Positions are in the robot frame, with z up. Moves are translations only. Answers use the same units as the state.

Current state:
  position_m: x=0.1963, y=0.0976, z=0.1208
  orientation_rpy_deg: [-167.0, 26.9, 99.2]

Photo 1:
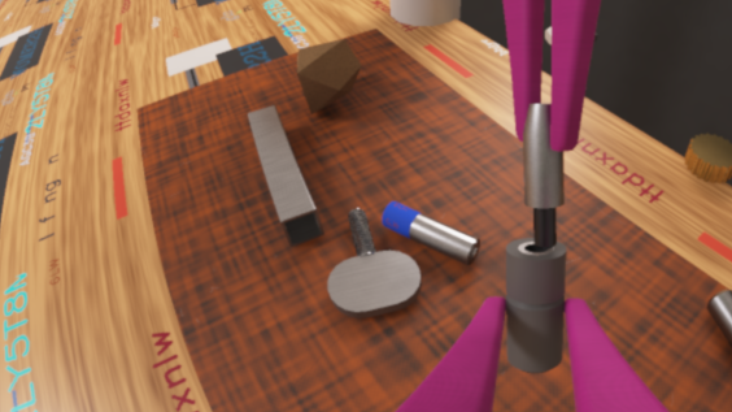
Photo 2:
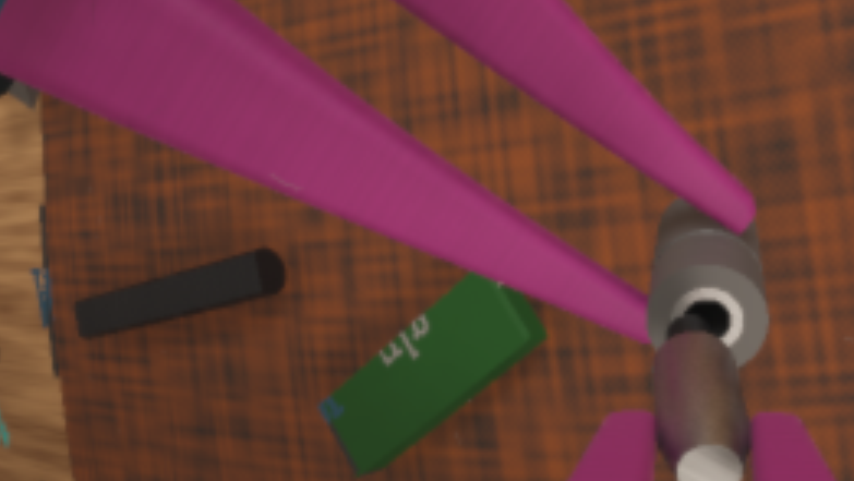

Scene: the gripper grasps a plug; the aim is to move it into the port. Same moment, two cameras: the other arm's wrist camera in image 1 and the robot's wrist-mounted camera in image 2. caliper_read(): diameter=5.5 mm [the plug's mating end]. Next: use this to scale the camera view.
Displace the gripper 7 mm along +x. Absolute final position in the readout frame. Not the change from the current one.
x=0.2033, y=0.0976, z=0.1208
